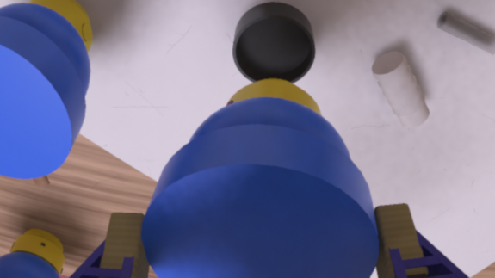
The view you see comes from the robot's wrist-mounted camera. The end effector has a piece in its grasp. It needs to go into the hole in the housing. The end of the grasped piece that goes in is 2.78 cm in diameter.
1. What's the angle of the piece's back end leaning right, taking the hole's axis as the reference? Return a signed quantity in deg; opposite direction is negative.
-3
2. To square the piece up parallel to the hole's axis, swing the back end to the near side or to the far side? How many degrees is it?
far side, 5 deg
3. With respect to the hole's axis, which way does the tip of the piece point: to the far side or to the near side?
far side
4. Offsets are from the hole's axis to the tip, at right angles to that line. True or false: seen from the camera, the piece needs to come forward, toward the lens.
True
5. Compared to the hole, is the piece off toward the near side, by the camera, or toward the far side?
Toward the far side, 7 mm.
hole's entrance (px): (273, 52)
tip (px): (273, 111)
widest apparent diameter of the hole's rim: 77 px
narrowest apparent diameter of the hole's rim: 66 px
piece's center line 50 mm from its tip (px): (263, 206)
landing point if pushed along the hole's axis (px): (273, 67)
